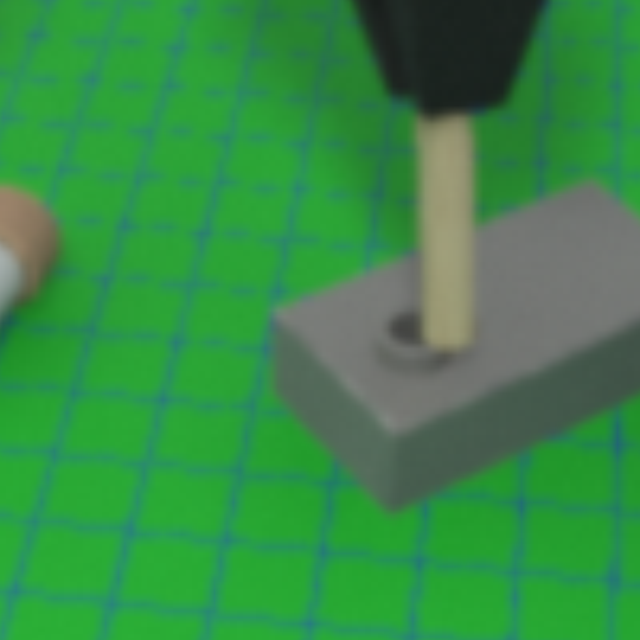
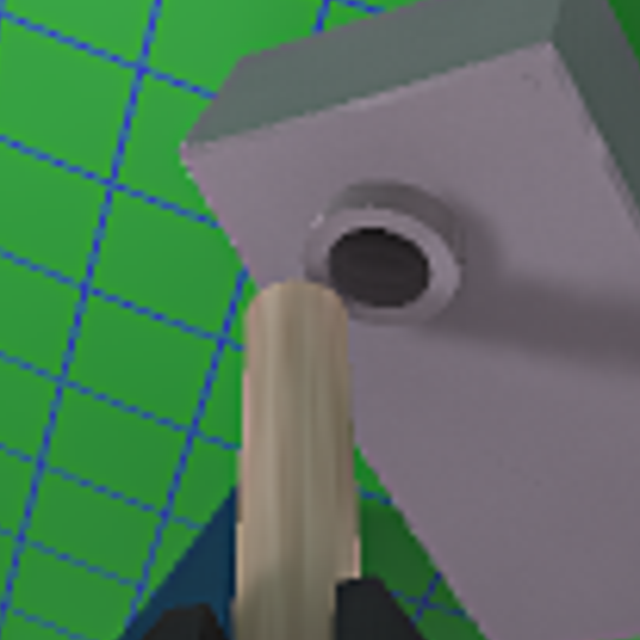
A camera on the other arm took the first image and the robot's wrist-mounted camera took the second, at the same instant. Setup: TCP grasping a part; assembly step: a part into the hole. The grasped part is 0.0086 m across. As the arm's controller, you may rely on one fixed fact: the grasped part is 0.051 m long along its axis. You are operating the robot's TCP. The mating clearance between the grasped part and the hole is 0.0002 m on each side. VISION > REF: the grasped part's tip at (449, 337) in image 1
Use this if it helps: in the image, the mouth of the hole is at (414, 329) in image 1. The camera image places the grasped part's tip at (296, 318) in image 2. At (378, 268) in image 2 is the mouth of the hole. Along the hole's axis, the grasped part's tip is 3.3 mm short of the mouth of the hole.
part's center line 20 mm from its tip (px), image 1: (446, 224)
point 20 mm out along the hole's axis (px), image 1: (421, 235)
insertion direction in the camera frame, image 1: [0.02, 0.72, 0.70]
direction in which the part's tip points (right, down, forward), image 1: [0.07, 0.88, 0.47]
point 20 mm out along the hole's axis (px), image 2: (315, 410)
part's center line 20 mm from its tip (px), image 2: (297, 463)
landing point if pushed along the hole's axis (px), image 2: (307, 297)
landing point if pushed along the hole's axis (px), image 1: (447, 352)
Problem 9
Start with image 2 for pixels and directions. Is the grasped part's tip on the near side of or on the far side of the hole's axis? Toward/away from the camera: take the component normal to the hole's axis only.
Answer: far side
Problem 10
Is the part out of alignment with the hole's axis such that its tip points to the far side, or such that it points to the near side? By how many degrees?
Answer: 7 degrees to the far side
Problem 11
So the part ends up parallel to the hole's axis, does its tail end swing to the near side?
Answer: no
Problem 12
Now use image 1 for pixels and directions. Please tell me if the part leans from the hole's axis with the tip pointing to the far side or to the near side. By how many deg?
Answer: 16 degrees to the near side
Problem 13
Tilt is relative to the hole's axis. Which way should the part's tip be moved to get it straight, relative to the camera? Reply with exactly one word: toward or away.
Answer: away
